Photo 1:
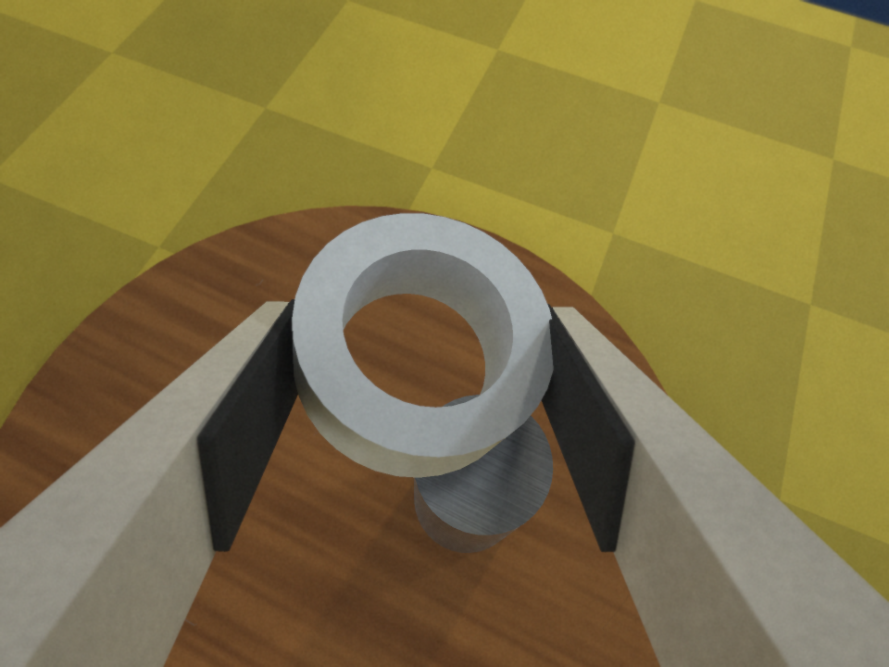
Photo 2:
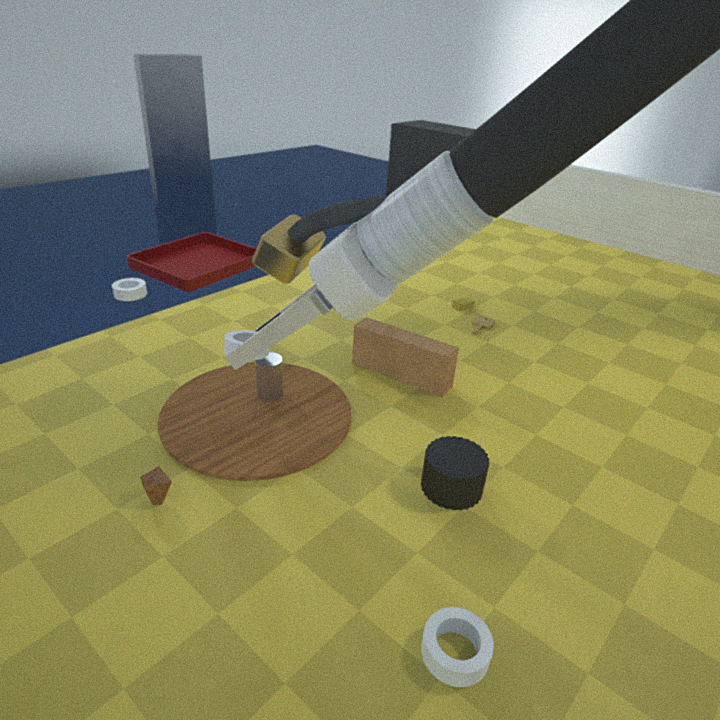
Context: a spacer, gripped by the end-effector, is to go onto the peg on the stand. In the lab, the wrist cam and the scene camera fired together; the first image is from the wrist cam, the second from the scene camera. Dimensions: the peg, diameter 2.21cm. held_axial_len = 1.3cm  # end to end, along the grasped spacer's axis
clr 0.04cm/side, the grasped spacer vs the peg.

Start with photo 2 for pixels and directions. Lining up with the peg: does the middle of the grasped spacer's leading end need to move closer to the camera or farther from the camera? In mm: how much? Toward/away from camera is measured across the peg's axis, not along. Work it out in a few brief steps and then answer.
Photo 2: bottom at [246, 352], peg at [268, 359]
Photo 1: bottom at [412, 360], peg at [483, 461]
Let g be the gap along the axis, d the offset away from photo 2's camera, and s the offset to the right in photo 2
s ≈ -17.0 mm
In photo 2 it looks 6.1 mm out along the axis: 0.86 g + 0.52 d + 0.01 s = 6.1
In photo 1 it looks 8.6 mm out along the axis: 0.24 g + 0.81 d - 0.54 s = 8.6
Solving: g = 9.4 mm, d = -3.5 mm
Answer: 3.5 mm farther

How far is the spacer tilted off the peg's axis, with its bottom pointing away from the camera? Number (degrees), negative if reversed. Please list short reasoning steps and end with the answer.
Bottom at [246, 352]
10 mm back along its center line: [247, 340]
If it were straight, that would be at [246, 341]
The difference has a component of 1.0 px farther from the camera
At about 0.61 px/mm, that's 1.0 / 0.61 = 1.6 mm
Its rear end leans asin(1.6 / 10) = 9° that way, so its bottom points closer to the camera
Answer: -9

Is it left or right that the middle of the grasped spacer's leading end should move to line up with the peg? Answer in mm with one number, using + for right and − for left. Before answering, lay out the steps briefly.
Bottom at [246, 352], peg at [268, 359]
Gap along the axis ≈ 9.4 mm
Pushed straight on, it lands at [247, 362]
Its miss has a component of 21.1 px left
Scale that way ≈ 1.24 px/mm
Offset = 21.1 / 1.24 = 17.0 mm
Answer: 17.0

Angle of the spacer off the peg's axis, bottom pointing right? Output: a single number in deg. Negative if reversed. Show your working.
Bottom at [246, 352]
10 mm back along its center line: [247, 340]
If it were straight, that would be at [246, 341]
The difference has a component of 1.1 px right
At about 1.28 px/mm, that's 1.1 / 1.28 = 0.9 mm
Its rear end leans asin(0.9 / 10) = 5° that way, so its bottom points left
Answer: -5
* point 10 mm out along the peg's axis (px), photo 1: [490, 445]
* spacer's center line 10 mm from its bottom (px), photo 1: [426, 332]
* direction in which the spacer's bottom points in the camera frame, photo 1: [-0.23, 0.42, 0.88]
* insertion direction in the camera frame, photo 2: [-0.05, 0.85, 0.52]
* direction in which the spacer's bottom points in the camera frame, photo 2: [-0.11, 0.93, 0.36]
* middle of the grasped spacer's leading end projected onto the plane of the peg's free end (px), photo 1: [413, 381]

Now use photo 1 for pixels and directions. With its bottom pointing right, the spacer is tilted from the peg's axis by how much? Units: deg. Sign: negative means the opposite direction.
-10

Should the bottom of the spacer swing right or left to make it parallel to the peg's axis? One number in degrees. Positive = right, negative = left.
10
